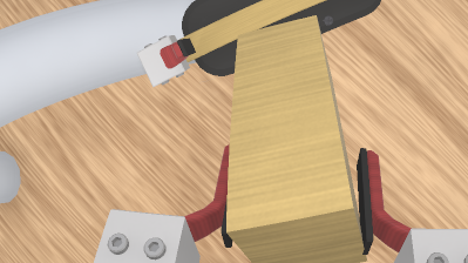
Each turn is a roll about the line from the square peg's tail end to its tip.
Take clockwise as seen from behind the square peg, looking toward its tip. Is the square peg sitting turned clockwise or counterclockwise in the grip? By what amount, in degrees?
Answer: counterclockwise, 16 degrees
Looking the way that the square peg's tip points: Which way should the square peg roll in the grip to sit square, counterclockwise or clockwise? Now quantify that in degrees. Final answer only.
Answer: clockwise, 16 degrees
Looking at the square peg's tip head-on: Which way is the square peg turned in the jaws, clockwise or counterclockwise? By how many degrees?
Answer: clockwise, 16 degrees
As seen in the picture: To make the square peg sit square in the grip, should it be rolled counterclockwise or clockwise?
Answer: clockwise
